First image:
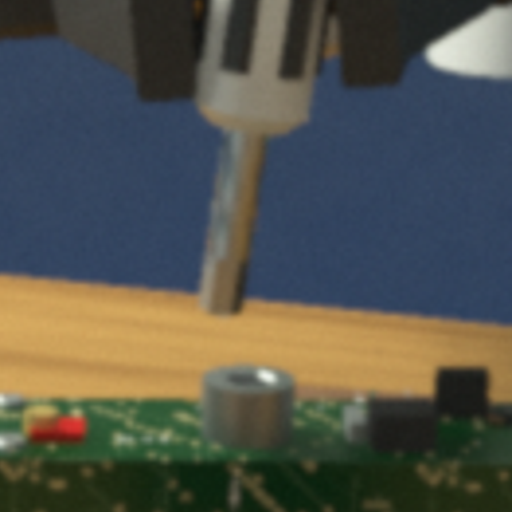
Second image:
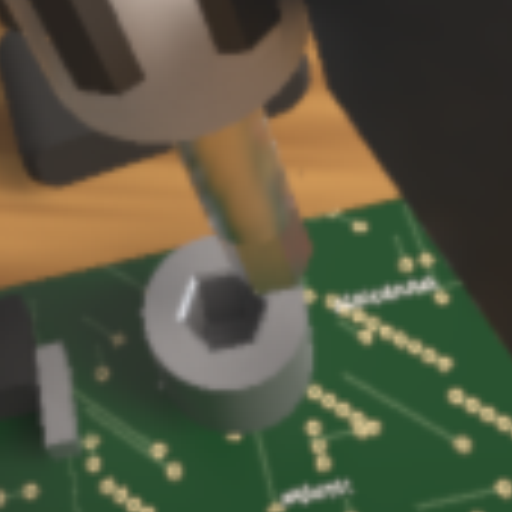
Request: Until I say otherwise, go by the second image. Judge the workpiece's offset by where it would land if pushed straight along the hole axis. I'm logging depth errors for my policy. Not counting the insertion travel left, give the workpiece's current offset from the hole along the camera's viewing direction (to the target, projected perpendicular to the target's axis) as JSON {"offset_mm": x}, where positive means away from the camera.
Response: {"offset_mm": -2}
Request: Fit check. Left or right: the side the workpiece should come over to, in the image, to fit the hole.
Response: Left
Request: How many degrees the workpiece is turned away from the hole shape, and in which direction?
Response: 6° clockwise
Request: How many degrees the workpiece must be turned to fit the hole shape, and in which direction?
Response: 6° counterclockwise
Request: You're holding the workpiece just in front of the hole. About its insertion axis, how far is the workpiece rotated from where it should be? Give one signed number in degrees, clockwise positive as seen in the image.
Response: +6°
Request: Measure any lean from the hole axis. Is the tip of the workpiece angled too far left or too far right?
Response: Too far right
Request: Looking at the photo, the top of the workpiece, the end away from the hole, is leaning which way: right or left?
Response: left
